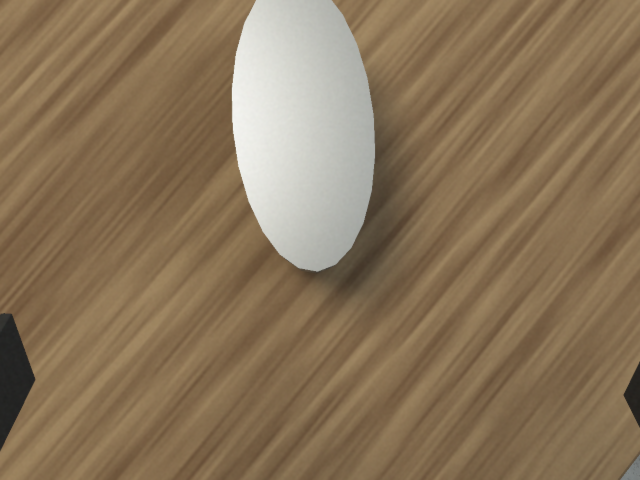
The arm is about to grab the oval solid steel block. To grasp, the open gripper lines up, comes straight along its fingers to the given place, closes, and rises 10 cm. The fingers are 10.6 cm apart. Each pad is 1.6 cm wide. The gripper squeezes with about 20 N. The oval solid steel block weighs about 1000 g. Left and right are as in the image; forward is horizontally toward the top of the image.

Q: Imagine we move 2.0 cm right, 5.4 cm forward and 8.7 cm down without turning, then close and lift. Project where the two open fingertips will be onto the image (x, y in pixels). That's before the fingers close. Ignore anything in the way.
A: (220, 147) and (550, 157)

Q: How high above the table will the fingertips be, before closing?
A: 3.1 cm

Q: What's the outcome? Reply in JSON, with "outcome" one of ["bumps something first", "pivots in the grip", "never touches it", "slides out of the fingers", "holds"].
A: {"outcome": "holds"}

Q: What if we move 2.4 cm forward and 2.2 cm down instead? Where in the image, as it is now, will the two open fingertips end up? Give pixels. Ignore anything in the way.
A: (76, 220) and (579, 235)

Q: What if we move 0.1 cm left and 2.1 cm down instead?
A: (68, 335) and (578, 349)
